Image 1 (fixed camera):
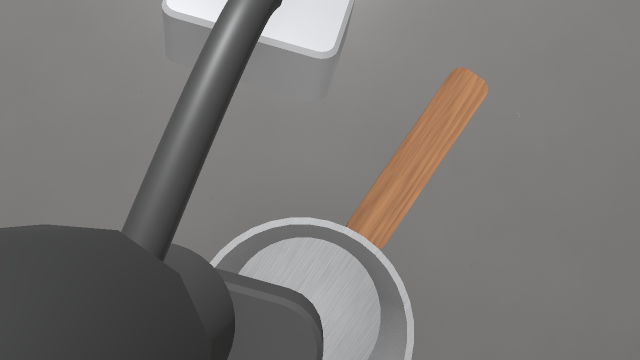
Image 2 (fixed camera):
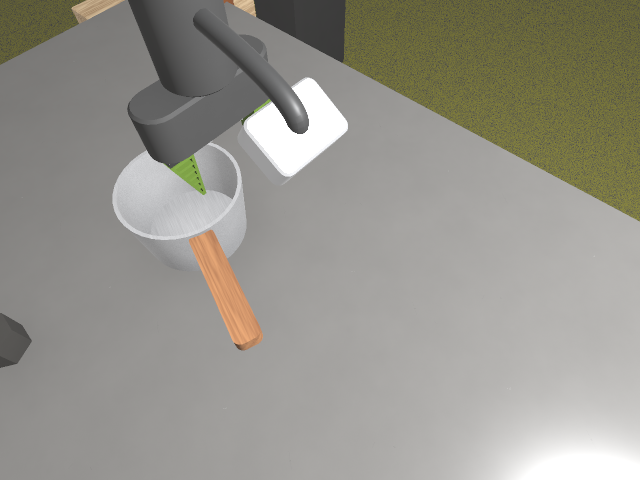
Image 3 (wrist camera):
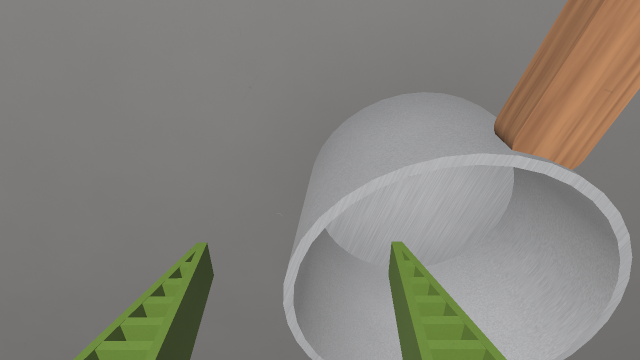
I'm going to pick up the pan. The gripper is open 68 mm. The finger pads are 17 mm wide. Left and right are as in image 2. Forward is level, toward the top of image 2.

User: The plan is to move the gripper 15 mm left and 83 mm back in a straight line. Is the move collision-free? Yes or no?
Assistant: No
